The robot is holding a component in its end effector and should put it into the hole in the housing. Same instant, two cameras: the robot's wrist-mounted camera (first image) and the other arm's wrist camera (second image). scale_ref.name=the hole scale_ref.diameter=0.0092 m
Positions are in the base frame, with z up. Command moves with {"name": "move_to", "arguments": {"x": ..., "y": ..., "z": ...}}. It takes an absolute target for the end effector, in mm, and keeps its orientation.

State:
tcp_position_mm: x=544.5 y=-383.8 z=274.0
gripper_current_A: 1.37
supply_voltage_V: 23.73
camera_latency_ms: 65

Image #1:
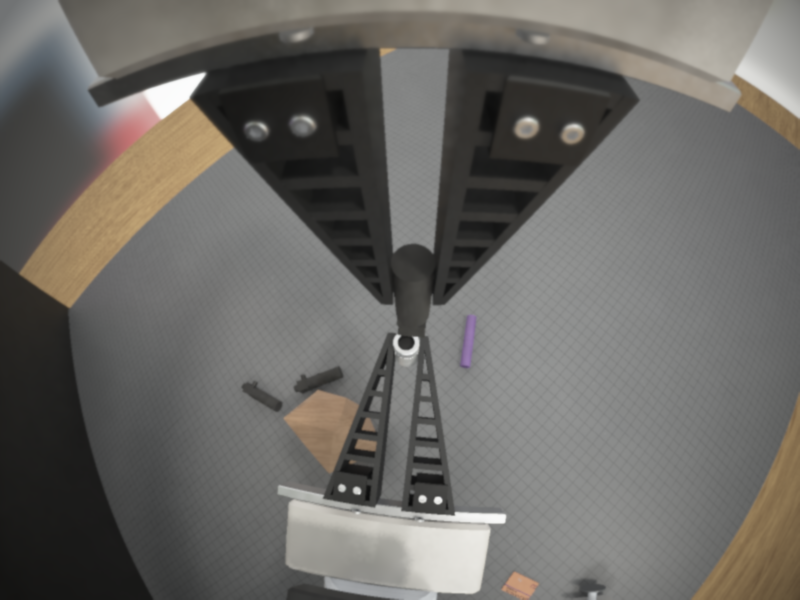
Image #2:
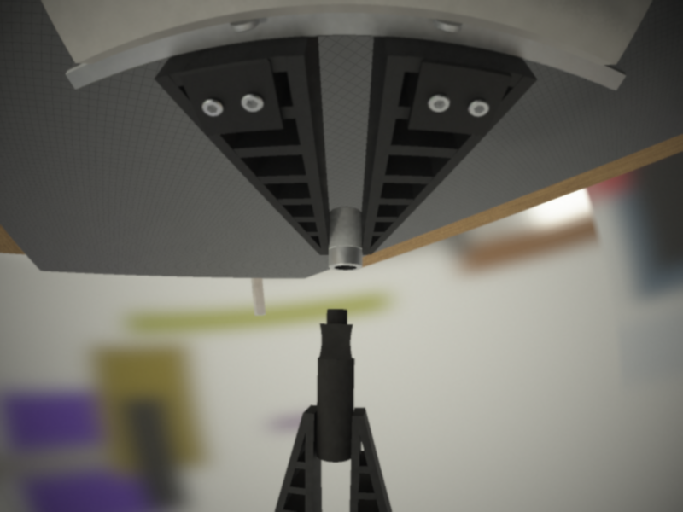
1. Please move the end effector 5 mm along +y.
{"name": "move_to", "arguments": {"x": 544.5, "y": -378.8, "z": 274.0}}
